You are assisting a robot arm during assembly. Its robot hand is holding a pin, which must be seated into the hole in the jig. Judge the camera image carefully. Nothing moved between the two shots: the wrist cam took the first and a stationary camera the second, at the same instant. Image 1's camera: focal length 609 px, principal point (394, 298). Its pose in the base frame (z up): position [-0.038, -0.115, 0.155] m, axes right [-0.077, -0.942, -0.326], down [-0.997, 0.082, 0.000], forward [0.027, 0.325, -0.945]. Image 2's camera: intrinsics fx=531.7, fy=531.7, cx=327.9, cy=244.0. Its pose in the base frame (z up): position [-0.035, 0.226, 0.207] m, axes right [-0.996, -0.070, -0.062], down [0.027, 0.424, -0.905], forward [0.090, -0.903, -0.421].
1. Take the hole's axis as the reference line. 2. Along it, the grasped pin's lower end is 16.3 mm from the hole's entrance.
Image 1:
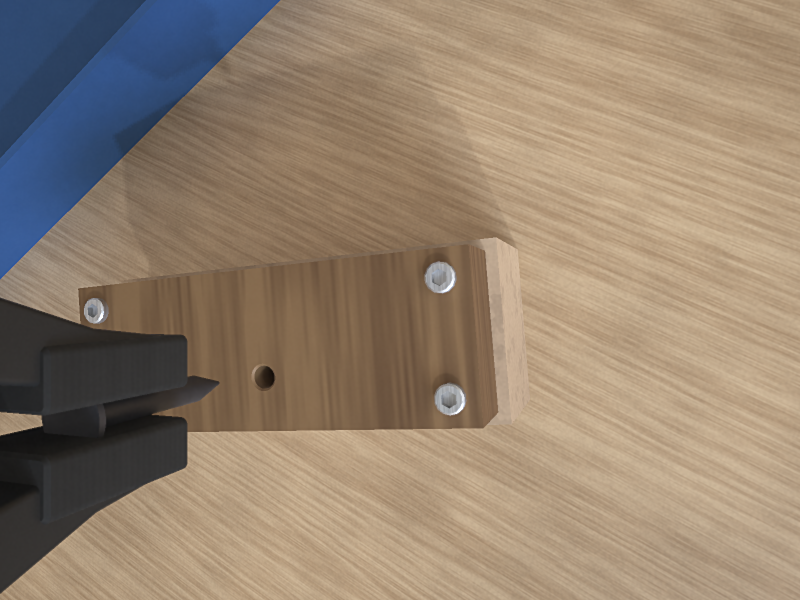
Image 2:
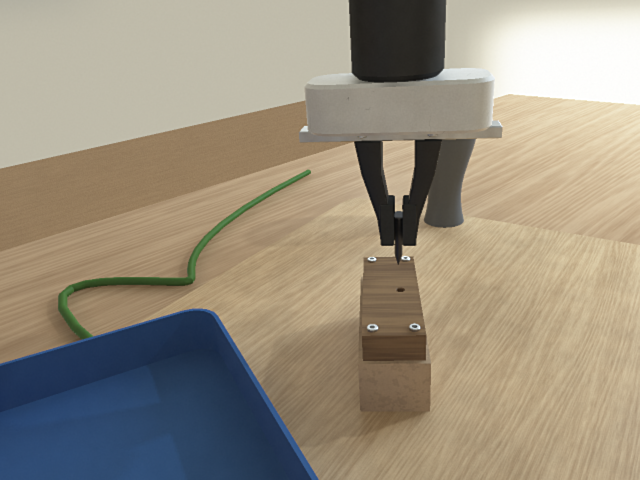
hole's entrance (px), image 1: (263, 377)
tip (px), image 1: (217, 382)
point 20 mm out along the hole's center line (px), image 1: (201, 391)
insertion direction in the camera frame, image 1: [0.33, 0.00, 0.95]
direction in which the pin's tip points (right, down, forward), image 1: [0.33, -0.02, 0.95]
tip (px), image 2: (398, 264)
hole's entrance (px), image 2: (400, 289)
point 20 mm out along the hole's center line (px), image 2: (400, 259)
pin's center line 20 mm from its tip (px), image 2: (398, 232)
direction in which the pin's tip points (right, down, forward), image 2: [0.05, 0.90, 0.42]
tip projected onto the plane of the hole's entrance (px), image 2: (398, 289)
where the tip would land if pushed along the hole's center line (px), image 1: (266, 372)

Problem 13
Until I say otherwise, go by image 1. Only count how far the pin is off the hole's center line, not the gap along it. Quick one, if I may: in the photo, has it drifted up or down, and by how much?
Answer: Up, 1 mm

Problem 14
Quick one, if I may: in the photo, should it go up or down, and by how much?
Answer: Down, 1 mm

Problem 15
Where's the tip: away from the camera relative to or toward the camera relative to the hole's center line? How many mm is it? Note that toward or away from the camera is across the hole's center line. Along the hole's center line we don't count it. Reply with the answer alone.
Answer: 1 mm toward

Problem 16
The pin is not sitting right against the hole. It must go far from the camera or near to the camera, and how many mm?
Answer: Far from the camera, by 1 mm.

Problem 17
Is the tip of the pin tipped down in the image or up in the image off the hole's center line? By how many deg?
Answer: 1 deg up
